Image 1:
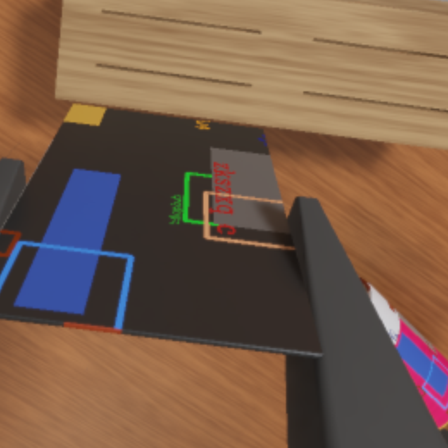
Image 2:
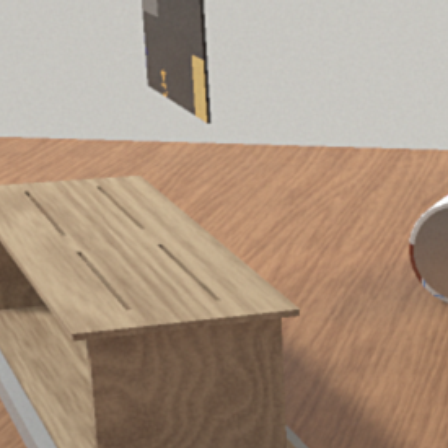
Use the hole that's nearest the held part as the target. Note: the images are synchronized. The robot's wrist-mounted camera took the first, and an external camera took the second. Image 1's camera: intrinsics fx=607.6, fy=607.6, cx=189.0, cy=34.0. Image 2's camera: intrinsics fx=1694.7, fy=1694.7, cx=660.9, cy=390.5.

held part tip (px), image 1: [168, 117]
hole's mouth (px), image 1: [174, 75]
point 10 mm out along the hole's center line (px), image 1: [172, 84]
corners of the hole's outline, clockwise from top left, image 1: [99, 63], [249, 83], [248, 87], [98, 67]
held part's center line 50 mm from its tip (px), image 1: [156, 208]
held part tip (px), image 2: [177, 103]
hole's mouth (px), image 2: [187, 270]
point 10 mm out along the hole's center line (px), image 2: [184, 228]
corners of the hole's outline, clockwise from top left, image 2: [157, 245], [163, 245], [220, 299], [214, 299]
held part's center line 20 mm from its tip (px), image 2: [171, 13]
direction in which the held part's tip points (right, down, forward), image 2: [-0.03, 0.95, 0.32]
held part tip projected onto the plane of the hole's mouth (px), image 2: [187, 270]
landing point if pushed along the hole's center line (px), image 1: [173, 75]
